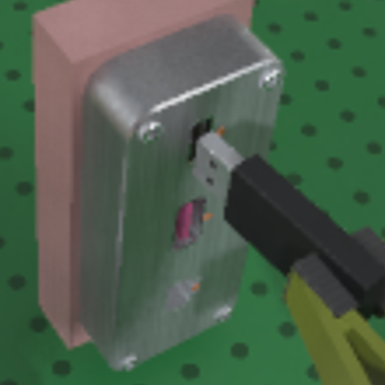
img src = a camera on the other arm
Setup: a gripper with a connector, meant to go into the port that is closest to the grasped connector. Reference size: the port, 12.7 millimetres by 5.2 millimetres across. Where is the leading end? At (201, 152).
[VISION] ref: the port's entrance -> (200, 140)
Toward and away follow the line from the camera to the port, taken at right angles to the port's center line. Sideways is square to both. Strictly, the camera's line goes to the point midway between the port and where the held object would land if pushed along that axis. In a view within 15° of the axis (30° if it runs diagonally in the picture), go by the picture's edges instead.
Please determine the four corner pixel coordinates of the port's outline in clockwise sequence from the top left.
(193, 124), (213, 116), (207, 154), (188, 163)

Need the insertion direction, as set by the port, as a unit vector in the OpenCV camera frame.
[-0.52, -0.63, 0.58]

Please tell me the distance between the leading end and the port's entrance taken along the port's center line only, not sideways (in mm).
3 mm

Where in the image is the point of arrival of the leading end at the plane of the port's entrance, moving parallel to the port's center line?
(193, 143)

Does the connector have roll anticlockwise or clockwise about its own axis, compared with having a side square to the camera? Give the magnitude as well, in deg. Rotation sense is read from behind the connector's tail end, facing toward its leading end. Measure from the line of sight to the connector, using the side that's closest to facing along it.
Can't tell exactly from this view: probably between 43.0° clockwise and 14.0° clockwise. A closer look or another angle would help.

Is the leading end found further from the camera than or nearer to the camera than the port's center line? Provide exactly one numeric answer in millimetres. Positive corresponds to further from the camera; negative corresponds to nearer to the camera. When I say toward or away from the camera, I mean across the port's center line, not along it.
-1

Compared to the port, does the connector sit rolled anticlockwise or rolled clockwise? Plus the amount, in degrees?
Hard to tell from this view: somewhere between 5.0° clockwise and 25.0° anticlockwise. A closer look or another angle would help.

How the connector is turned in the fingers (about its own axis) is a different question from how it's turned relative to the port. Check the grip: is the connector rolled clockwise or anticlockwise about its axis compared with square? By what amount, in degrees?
Hard to tell from this view: somewhere between 20.0° clockwise and 10.0° anticlockwise. I'd look again from closer, or from another side.

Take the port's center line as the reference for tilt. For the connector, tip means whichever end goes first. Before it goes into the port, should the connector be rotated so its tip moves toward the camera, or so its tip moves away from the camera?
It should be rotated so its tip moves away from the camera.

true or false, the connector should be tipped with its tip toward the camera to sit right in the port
false

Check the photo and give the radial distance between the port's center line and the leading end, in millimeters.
2 mm
